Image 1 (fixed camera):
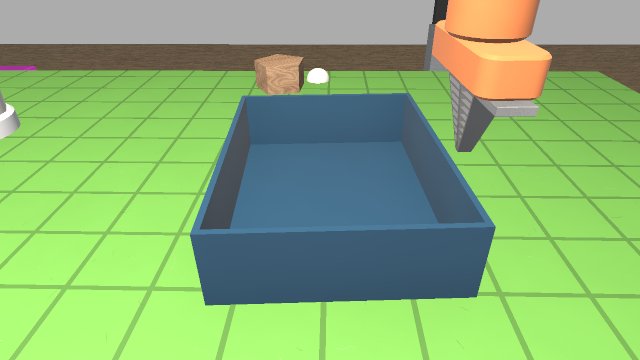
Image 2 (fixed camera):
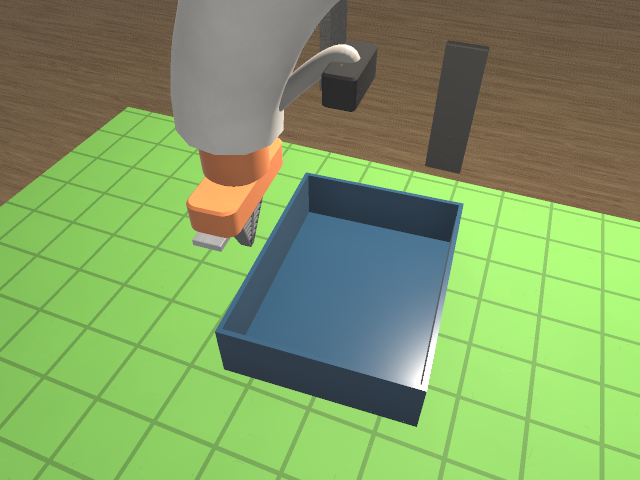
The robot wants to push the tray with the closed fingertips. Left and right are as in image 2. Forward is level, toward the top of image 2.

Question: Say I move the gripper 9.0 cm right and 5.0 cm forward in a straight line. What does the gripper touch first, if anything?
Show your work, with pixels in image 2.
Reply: Path of the gripper's tip: (247, 243) to (346, 206)
Height above the table: 4.3 cm to 4.3 cm
After 1.9 cm, a finger hits the tray at (273, 229).
Answer: The tray
